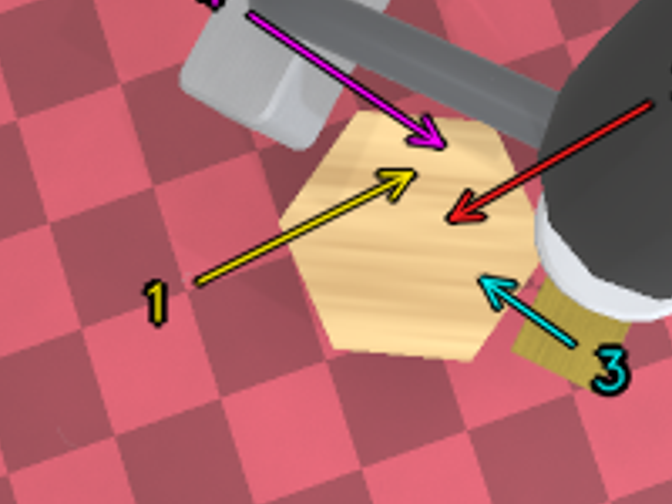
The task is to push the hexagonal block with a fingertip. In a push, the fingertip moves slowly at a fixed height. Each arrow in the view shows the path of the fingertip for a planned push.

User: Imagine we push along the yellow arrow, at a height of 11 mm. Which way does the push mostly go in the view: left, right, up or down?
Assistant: right

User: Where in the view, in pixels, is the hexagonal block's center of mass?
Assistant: (417, 236)

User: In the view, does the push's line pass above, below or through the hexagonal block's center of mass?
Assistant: Above it

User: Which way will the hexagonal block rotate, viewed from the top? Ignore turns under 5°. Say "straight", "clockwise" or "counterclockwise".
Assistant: clockwise
